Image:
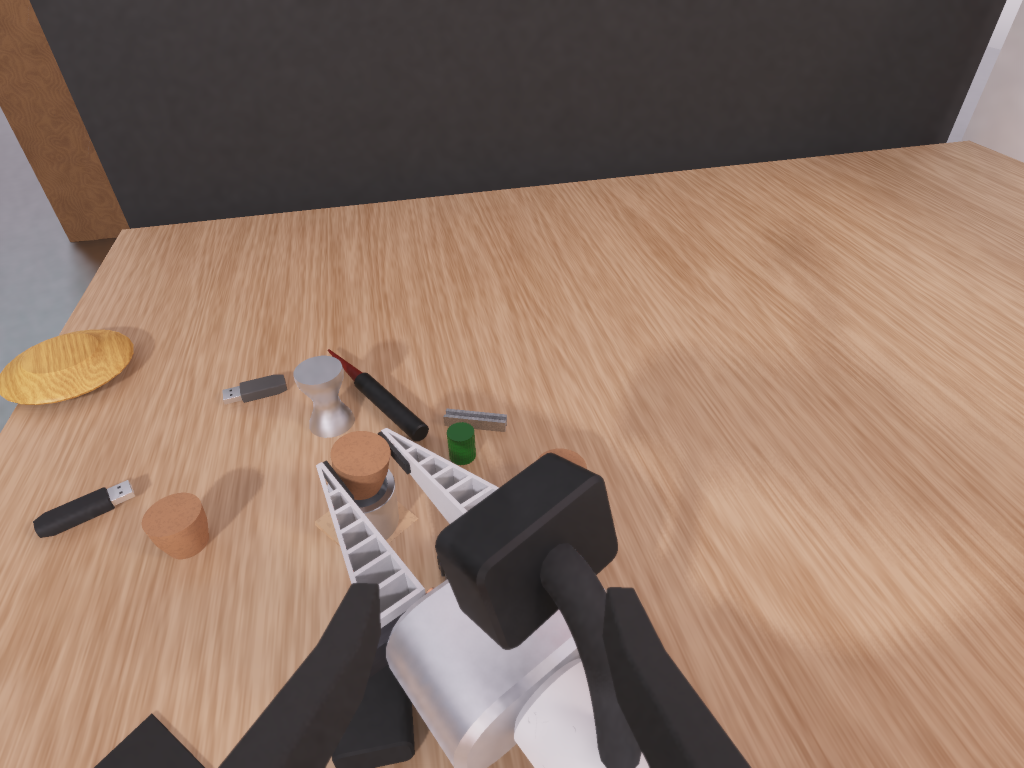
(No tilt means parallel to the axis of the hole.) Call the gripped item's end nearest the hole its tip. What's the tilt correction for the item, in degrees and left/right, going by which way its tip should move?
6° right
